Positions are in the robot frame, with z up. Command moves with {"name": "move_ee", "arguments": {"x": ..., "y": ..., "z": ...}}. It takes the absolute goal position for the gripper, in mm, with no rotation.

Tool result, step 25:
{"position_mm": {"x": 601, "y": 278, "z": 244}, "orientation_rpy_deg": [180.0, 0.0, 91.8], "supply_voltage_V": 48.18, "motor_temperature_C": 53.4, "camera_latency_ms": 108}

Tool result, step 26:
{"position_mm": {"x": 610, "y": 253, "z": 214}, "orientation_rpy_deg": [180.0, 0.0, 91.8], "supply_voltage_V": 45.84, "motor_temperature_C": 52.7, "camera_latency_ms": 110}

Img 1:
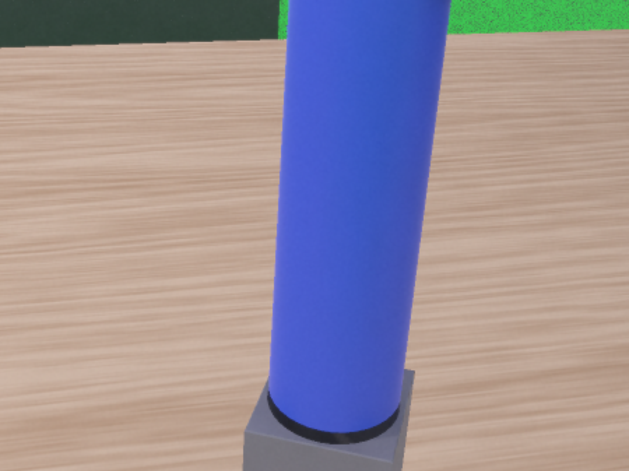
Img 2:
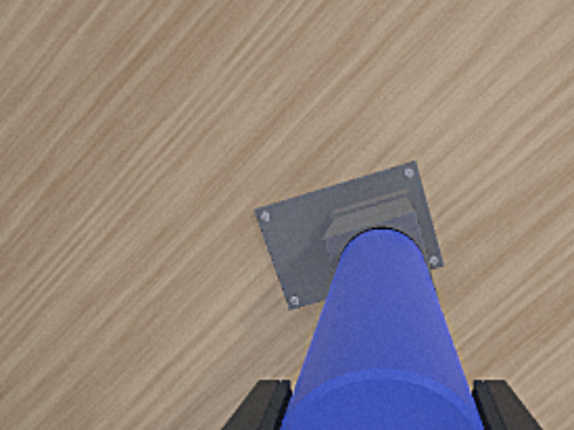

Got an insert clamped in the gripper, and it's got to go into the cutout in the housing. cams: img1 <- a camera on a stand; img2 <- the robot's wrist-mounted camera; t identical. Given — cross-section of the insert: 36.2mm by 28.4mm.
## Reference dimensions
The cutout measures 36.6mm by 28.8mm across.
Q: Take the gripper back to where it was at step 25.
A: {"name": "move_ee", "arguments": {"x": 601, "y": 278, "z": 244}}
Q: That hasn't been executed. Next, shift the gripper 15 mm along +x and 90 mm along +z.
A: {"name": "move_ee", "arguments": {"x": 625, "y": 253, "z": 304}}
